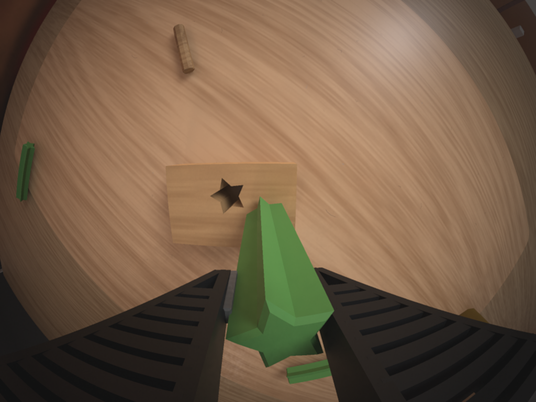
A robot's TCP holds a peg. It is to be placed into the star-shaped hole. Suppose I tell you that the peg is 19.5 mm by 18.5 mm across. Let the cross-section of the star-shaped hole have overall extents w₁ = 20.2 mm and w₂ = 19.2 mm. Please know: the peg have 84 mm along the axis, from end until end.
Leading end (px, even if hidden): (265, 213)
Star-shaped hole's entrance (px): (228, 196)
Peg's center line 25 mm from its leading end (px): (268, 229)
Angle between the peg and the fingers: 0°
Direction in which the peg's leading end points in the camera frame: [-0.05, -0.21, 0.98]
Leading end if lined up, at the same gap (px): (227, 196)
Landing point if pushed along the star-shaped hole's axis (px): (266, 212)
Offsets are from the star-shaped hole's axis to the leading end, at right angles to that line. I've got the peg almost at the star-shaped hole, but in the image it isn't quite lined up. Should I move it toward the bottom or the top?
top
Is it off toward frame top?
No
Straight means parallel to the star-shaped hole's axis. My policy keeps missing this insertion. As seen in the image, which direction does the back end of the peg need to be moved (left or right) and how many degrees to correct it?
Left, 6 degrees
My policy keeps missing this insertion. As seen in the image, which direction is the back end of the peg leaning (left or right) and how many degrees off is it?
Right, 6 degrees
